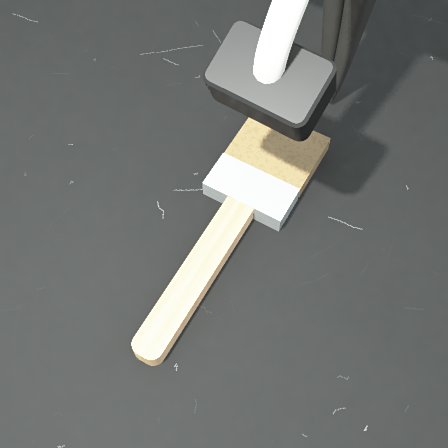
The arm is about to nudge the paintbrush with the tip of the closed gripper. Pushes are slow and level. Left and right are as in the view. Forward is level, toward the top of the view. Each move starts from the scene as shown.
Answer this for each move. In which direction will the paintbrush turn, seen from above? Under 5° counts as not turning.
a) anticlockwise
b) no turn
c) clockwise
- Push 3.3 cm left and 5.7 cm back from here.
b
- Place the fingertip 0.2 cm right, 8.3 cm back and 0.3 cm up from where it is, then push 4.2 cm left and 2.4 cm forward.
a
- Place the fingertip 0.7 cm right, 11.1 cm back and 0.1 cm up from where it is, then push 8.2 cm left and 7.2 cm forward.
a
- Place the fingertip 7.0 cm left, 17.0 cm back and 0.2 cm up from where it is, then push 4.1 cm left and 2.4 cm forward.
c
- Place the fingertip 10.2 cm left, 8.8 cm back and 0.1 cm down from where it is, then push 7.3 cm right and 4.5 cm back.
a
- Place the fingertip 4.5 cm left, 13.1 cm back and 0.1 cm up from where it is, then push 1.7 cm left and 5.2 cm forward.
b
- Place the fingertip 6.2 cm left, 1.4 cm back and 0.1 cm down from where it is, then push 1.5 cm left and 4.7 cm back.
b
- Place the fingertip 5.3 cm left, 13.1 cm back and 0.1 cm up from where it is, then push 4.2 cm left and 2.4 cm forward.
c
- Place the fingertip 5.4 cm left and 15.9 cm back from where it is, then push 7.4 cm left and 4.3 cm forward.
c
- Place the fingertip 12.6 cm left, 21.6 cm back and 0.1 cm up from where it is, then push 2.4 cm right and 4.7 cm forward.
b
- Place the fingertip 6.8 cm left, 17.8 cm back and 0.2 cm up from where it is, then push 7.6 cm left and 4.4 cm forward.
c
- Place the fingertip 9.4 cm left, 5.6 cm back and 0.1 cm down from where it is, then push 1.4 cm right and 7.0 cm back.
a
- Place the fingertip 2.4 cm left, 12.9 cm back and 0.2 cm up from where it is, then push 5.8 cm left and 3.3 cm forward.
c
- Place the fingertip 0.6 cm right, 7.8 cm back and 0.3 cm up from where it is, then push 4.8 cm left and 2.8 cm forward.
a
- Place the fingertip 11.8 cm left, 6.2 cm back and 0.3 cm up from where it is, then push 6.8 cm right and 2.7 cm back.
c
